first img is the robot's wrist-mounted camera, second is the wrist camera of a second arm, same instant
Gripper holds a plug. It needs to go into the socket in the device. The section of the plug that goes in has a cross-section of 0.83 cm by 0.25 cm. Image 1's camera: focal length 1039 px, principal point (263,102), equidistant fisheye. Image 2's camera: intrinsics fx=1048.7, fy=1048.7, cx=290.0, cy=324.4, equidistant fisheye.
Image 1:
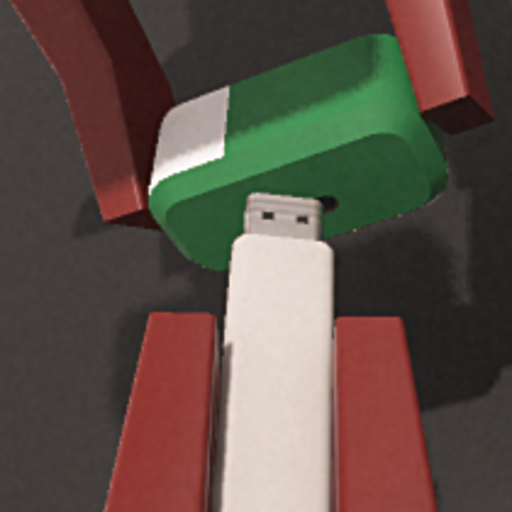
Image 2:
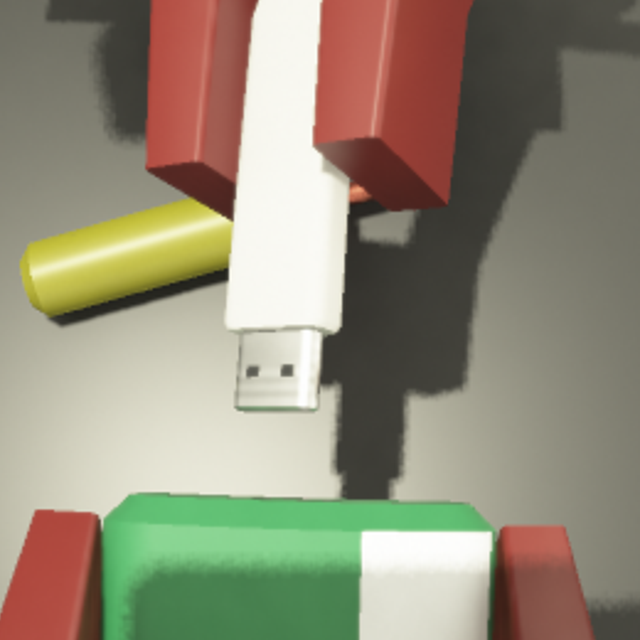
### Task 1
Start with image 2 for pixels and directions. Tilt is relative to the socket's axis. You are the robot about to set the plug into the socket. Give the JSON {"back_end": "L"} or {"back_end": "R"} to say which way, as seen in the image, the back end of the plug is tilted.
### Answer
{"back_end": "R"}
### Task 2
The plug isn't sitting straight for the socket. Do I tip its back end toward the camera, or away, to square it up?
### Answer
Toward
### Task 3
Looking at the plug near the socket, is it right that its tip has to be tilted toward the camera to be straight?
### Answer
No
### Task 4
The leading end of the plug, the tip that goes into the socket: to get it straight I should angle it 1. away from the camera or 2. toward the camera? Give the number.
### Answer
1
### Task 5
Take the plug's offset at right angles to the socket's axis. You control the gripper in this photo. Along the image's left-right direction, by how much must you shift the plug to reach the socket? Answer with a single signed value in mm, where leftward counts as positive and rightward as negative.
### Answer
-2 mm
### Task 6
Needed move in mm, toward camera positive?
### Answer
-9 mm
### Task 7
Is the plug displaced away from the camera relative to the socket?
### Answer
No
